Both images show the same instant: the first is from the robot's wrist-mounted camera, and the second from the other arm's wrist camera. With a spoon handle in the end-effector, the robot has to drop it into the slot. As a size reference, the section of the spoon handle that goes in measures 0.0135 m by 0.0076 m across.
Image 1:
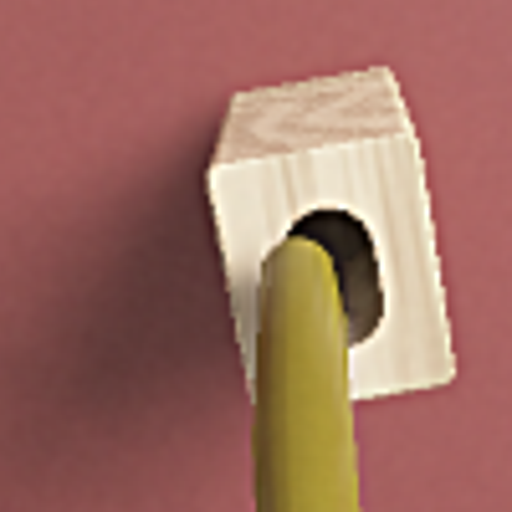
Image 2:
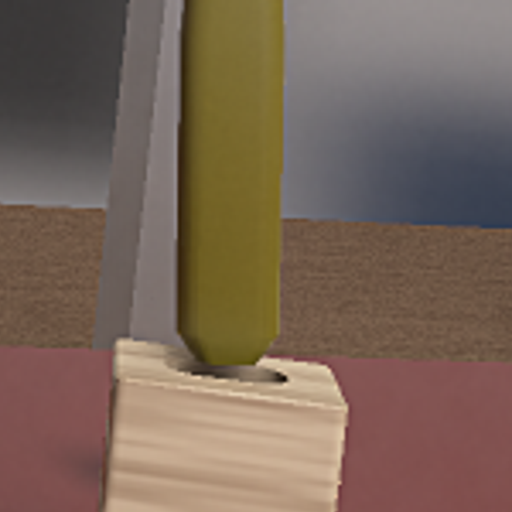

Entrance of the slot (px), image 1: [333, 279]
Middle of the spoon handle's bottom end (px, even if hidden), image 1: [303, 284]
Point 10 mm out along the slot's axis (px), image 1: [335, 306]
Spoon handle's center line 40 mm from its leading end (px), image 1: [305, 457]
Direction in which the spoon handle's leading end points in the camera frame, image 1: [-0.04, -0.41, 0.91]
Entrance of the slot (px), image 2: [225, 370]
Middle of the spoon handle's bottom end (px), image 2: [226, 361]
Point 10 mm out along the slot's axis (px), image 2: [234, 296]
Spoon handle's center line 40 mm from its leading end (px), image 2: [231, 62]
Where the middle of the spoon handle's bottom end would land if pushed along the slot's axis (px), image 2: [226, 365]
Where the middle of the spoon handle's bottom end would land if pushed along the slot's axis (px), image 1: [303, 282]
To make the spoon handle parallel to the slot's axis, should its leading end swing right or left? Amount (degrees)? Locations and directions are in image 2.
Left, 5°
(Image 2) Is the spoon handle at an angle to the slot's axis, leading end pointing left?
No
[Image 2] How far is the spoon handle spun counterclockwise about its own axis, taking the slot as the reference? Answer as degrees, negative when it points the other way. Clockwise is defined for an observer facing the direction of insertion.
3
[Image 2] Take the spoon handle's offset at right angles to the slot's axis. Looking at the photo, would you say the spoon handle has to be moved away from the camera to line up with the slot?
No
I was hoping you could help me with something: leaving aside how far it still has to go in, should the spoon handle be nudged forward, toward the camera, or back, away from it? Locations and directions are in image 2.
forward
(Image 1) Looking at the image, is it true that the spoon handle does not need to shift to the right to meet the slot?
No
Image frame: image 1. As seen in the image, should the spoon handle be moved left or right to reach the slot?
Right
